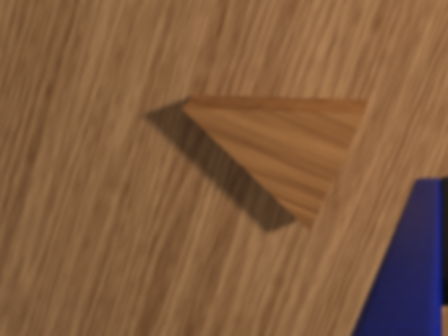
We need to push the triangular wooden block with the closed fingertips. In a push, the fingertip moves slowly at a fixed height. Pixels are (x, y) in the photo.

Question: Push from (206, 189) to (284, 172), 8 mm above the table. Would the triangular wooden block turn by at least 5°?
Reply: Yes.
